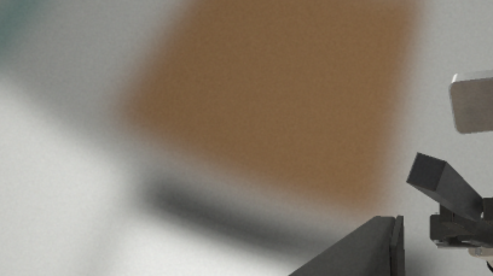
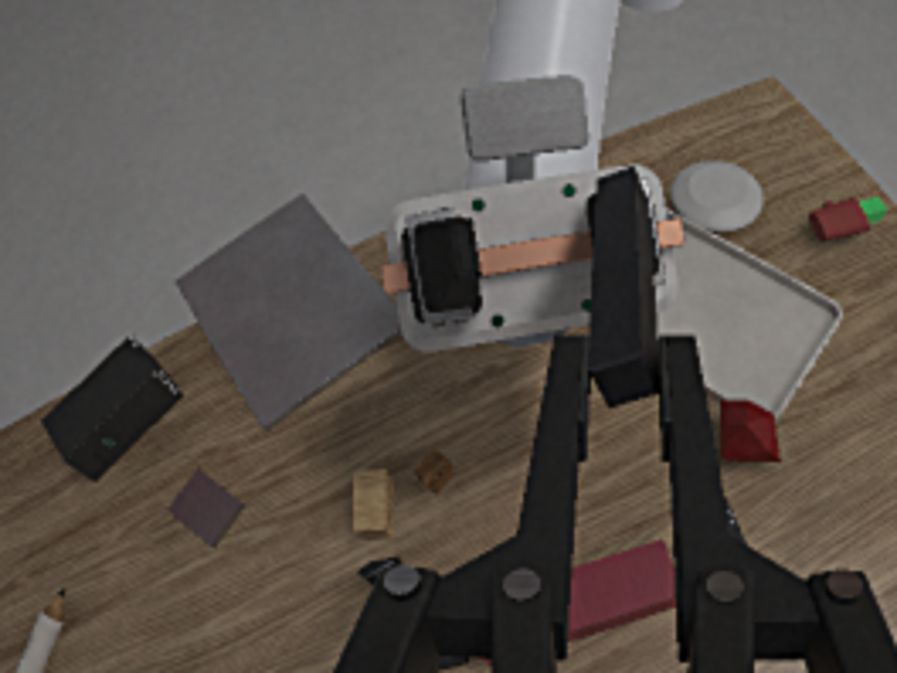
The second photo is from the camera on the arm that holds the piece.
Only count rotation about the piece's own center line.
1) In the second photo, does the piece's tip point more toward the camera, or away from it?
away
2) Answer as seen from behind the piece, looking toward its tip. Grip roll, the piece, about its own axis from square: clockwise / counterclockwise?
counterclockwise
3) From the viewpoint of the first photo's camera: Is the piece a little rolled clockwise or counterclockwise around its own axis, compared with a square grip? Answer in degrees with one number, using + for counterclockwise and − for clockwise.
-22
